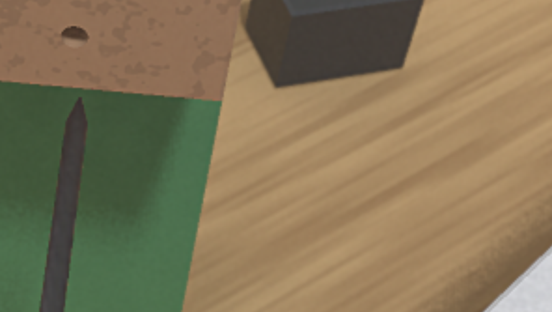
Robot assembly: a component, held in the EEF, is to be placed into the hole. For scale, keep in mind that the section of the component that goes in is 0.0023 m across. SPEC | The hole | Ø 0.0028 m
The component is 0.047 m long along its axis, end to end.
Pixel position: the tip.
x=80, y=97

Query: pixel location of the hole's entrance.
x=74, y=36

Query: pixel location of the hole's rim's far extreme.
x=73, y=47

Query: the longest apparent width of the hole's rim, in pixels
28 px

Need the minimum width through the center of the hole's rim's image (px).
21 px

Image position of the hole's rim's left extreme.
x=60, y=35

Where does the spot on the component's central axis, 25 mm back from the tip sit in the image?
x=52, y=304

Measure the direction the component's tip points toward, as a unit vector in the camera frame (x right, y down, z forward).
[0.10, -0.82, 0.56]

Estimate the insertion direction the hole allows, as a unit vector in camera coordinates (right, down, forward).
[0.06, -0.77, 0.63]

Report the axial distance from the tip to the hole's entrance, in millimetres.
6 mm

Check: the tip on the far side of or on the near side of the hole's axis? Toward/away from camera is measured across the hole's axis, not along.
far side

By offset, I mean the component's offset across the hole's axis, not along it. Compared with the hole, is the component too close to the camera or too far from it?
Too far

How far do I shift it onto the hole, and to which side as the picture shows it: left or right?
1 mm to the left

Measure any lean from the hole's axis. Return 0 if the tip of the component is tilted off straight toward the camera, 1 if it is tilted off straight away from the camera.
0

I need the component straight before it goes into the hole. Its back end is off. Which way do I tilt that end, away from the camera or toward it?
Toward the camera.

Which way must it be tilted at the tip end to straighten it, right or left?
left

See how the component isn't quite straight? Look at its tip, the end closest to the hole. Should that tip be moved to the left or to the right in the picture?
Left

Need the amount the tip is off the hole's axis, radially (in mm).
3 mm
